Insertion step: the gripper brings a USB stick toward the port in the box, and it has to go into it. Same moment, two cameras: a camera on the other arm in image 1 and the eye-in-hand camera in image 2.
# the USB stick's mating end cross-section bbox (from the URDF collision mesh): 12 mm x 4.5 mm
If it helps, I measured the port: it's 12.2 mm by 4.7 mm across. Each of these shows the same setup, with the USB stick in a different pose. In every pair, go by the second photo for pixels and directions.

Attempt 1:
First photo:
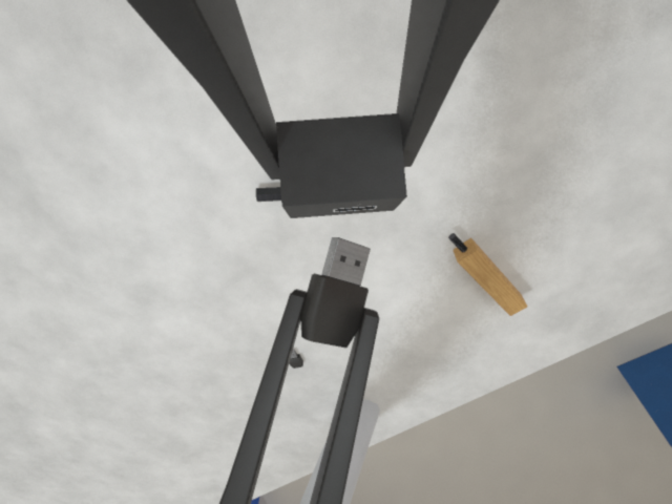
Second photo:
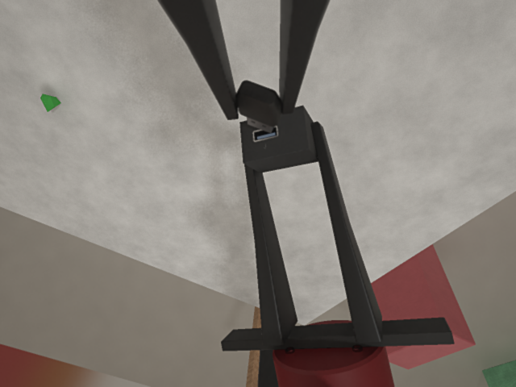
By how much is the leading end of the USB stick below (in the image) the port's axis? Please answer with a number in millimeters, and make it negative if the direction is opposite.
-0.8

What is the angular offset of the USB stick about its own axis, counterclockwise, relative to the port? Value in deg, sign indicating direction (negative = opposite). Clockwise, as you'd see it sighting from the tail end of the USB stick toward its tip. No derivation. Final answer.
-29
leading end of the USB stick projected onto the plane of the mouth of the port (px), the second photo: (268, 131)
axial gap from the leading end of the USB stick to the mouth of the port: 10.1 mm

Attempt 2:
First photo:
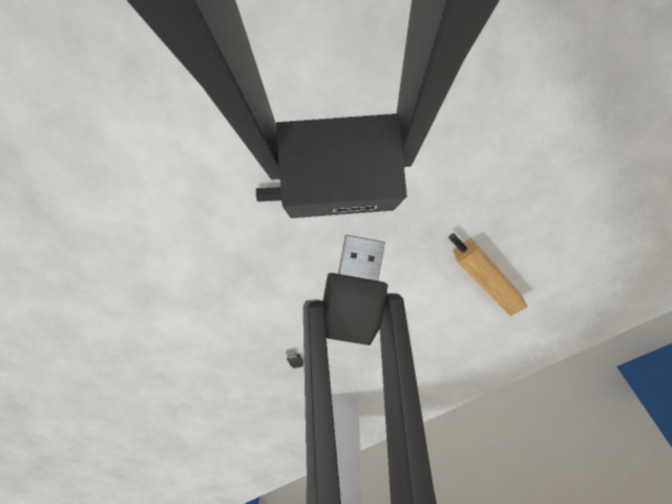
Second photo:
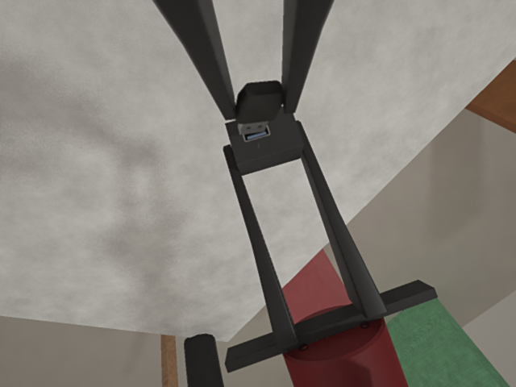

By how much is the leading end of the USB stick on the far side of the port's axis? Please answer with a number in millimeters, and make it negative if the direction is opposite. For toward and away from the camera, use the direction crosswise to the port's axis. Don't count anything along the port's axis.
-1.3

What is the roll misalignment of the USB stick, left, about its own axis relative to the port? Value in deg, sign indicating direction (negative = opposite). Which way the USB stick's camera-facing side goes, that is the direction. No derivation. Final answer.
3
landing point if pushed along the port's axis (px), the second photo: (252, 136)
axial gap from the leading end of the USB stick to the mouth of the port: 9.3 mm

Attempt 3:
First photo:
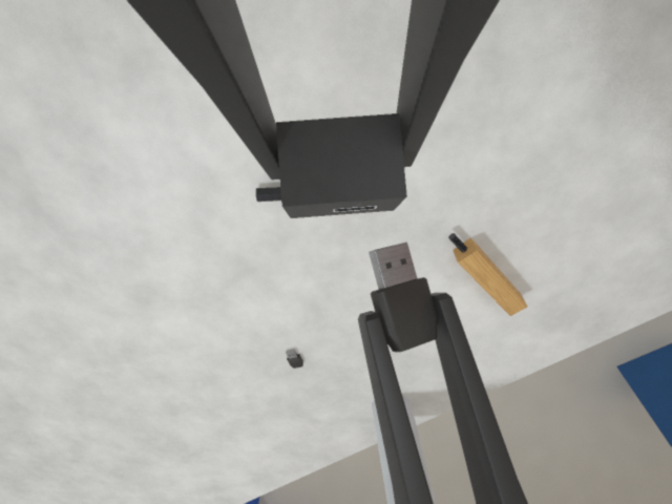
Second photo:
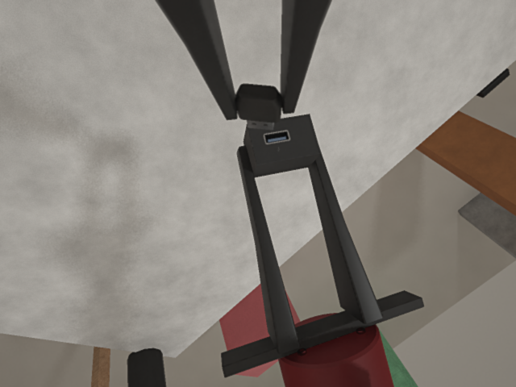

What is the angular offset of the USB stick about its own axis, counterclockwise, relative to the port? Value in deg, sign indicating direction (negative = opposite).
-20
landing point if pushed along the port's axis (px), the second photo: (257, 135)
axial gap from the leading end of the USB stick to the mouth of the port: 12.1 mm

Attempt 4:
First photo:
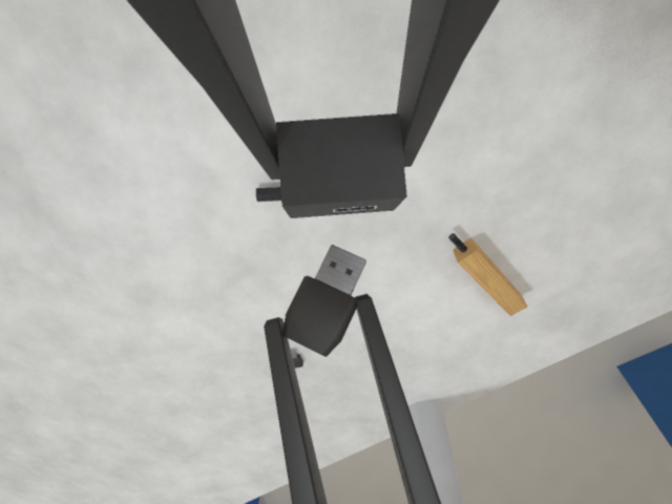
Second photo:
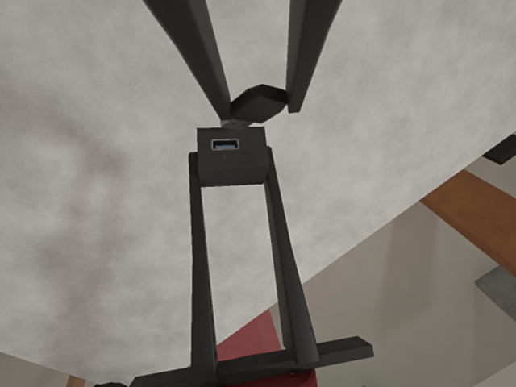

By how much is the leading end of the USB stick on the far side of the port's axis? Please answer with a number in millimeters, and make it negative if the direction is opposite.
3.2

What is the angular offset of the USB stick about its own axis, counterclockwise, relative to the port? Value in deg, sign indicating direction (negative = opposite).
6
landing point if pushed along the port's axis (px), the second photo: (230, 139)
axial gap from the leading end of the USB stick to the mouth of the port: 13.2 mm

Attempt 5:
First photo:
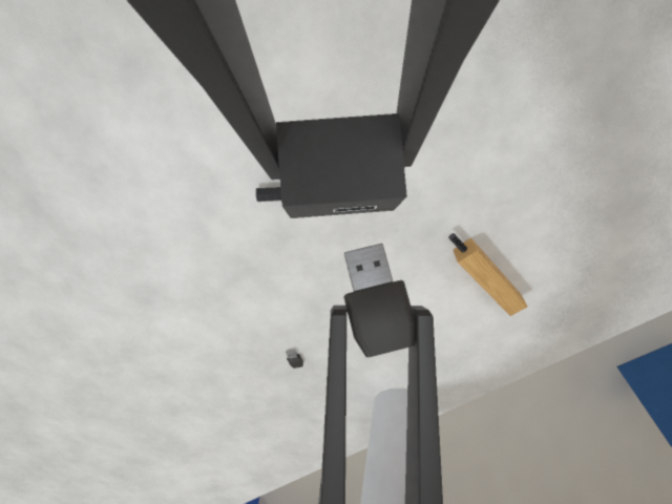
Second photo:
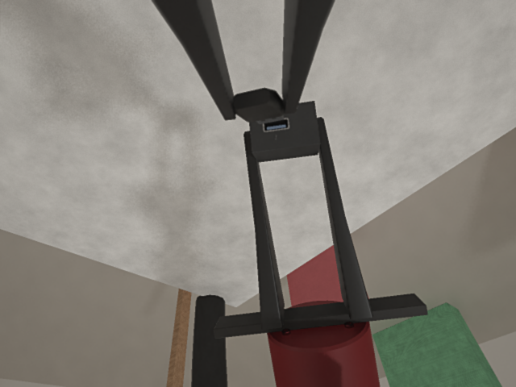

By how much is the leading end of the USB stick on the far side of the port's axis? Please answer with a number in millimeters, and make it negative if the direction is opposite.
-0.1

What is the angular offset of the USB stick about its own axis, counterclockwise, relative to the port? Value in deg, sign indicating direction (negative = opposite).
0
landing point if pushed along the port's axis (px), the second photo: (273, 126)
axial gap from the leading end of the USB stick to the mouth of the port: 12.3 mm
